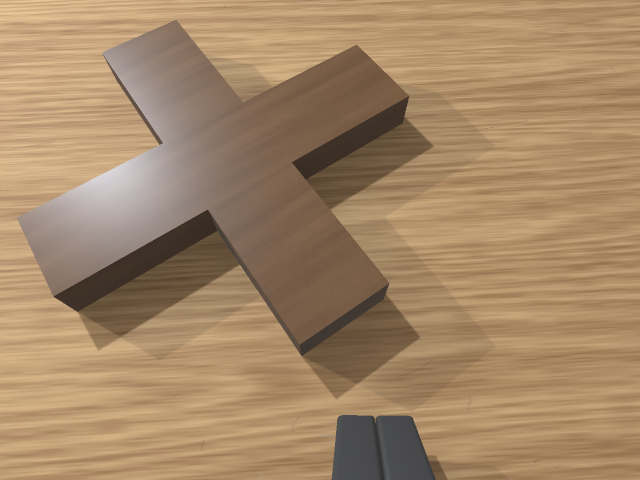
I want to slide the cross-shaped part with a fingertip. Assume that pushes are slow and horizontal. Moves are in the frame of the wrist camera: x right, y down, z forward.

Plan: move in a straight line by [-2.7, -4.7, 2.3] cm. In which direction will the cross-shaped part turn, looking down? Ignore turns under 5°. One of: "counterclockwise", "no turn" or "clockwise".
no turn

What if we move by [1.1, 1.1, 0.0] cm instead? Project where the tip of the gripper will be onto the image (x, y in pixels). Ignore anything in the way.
[417, 479]
